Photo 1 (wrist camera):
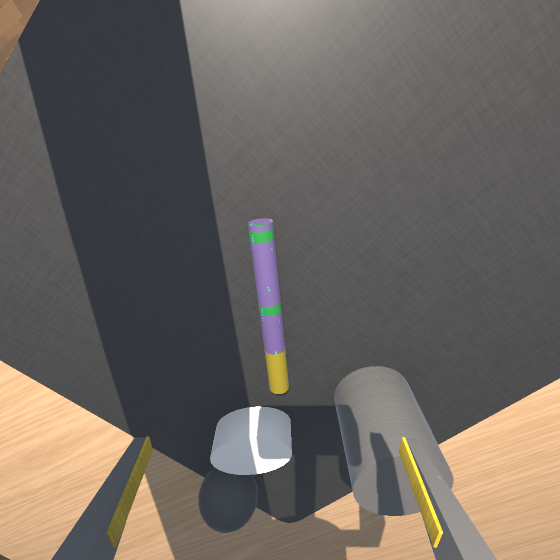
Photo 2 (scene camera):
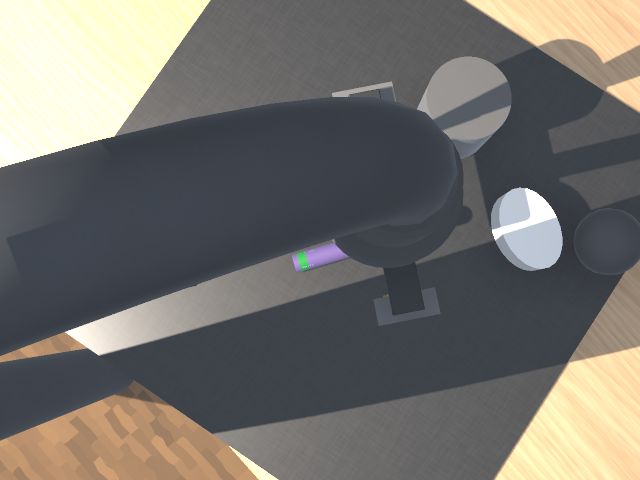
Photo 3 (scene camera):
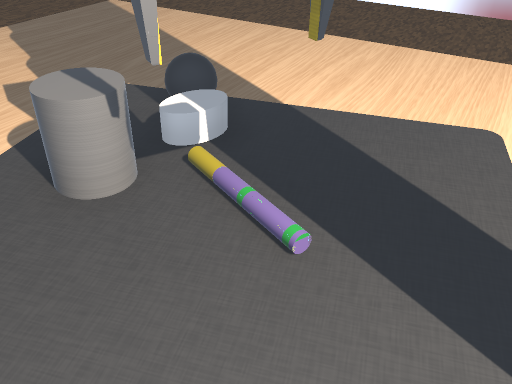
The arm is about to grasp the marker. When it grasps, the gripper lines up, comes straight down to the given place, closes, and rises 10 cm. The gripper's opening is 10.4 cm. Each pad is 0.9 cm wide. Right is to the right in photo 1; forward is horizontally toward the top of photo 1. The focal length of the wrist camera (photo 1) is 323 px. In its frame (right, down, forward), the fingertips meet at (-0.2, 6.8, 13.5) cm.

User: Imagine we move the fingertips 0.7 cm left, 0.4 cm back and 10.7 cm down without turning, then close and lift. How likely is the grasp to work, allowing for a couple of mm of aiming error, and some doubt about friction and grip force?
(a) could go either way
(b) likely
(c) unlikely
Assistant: a

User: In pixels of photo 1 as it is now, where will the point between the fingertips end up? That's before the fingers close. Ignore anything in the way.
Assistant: (266, 314)

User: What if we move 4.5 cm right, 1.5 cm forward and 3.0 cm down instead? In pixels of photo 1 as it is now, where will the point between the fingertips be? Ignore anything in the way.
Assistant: (369, 366)

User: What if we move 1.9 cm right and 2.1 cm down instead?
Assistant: (315, 404)

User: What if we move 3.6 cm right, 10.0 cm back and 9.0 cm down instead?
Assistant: (322, 426)

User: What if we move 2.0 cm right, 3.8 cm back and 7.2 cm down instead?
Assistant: (307, 385)
